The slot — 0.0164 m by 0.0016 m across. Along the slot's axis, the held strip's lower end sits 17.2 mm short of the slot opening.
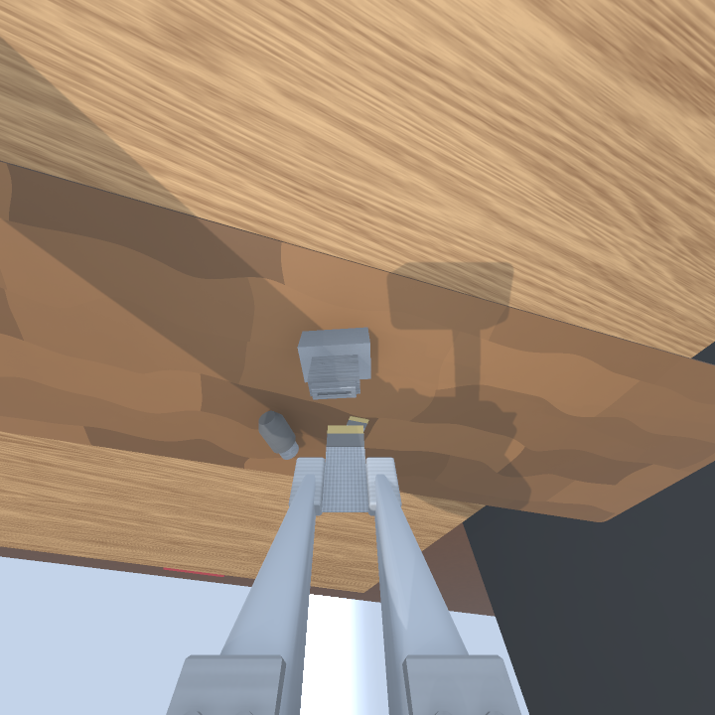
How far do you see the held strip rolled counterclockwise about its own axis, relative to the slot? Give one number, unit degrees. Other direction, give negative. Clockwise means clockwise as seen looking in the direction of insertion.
-4.1
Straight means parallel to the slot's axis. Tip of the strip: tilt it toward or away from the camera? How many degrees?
Away, 3.9°
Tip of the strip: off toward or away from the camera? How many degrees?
Toward, 3.9°
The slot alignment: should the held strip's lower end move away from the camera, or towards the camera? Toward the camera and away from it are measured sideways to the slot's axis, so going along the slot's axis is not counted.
towards
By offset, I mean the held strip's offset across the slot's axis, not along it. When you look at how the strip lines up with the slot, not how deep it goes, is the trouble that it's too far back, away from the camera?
Yes
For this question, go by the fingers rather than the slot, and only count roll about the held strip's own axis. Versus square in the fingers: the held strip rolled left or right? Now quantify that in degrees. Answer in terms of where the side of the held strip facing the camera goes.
0.0°
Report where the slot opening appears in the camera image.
(333, 393)
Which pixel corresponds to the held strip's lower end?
(345, 426)
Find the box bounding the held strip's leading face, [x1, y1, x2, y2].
[327, 425, 363, 426]
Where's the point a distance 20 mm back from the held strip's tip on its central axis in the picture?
(345, 471)
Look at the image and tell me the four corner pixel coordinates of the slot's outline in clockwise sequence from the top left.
(317, 393), (350, 391), (350, 394), (317, 395)
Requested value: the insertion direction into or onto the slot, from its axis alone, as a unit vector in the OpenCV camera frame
[0.00, -0.54, 0.84]
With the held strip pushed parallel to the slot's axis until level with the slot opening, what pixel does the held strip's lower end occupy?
(345, 398)
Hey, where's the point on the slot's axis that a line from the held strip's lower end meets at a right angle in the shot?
(332, 421)
